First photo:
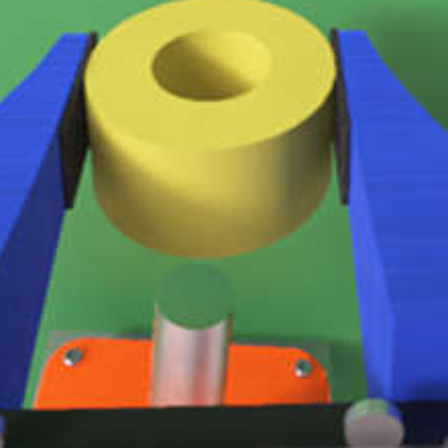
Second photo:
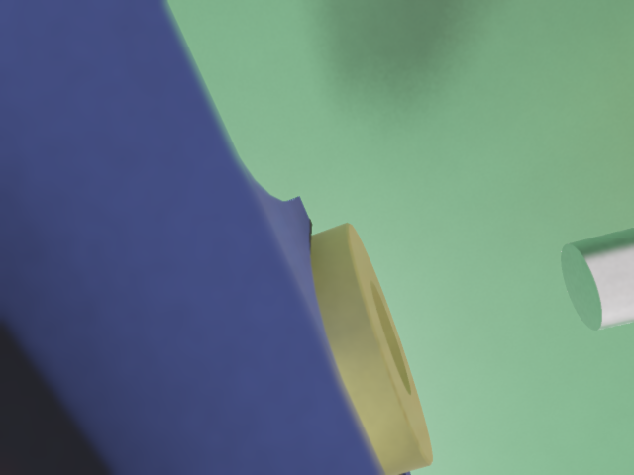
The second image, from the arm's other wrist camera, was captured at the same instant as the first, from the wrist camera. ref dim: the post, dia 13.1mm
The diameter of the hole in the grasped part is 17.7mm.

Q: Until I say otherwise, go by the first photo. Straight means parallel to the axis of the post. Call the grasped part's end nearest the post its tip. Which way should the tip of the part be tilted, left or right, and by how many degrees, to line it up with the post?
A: Left, 5.2 degrees
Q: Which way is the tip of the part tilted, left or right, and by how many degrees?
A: Right, 5.2 degrees
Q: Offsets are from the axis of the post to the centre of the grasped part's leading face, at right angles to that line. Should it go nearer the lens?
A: No
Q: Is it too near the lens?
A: Yes
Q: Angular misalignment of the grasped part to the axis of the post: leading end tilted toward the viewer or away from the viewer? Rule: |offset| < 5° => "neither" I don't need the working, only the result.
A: neither
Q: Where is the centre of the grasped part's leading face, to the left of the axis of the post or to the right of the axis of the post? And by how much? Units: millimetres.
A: Right, 1.0 mm
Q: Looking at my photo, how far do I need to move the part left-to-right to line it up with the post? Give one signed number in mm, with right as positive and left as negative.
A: -1.0 mm
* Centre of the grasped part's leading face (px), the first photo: (213, 162)
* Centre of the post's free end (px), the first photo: (195, 294)
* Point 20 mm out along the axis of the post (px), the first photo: (204, 196)
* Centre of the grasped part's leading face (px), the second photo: (390, 335)
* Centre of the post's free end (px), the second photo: (580, 286)
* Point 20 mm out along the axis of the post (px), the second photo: (446, 318)
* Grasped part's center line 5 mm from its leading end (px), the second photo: (359, 346)
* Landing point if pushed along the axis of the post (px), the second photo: (587, 289)
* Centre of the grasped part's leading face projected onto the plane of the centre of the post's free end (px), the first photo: (200, 309)
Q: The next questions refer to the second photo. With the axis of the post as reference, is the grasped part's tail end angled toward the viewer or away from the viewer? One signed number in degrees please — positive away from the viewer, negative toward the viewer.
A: 2.4
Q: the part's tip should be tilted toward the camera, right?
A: no
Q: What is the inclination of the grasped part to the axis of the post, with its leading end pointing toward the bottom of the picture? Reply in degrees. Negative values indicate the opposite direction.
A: -4.6
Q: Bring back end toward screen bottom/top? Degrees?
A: Toward screen top, 4.6°
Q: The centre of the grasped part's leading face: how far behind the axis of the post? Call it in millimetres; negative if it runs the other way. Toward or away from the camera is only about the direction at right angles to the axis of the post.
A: -2.8
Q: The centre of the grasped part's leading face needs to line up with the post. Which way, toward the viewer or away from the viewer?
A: Away
